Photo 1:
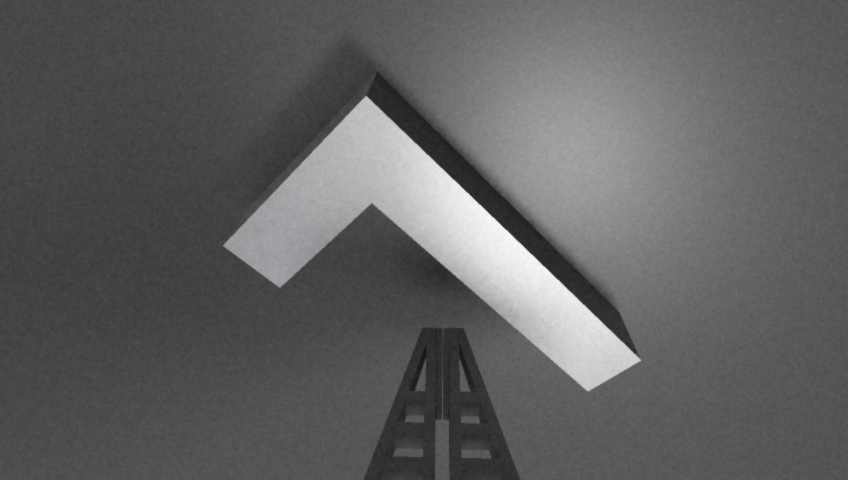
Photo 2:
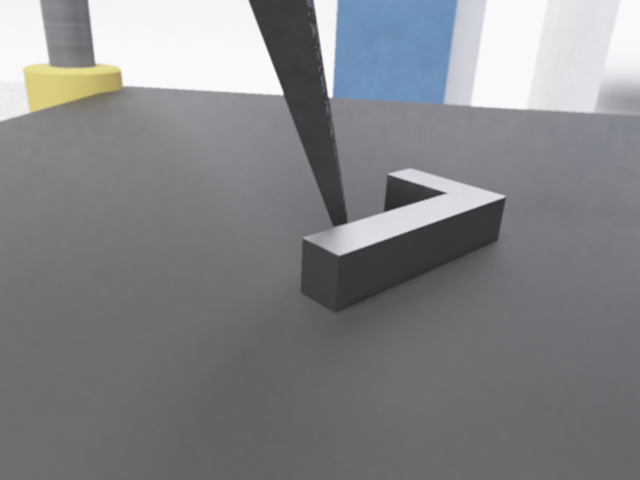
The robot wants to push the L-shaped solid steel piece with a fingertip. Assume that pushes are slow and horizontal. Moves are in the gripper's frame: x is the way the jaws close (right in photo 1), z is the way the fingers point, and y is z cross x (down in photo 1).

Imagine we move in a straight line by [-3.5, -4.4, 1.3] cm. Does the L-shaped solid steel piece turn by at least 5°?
Yes.
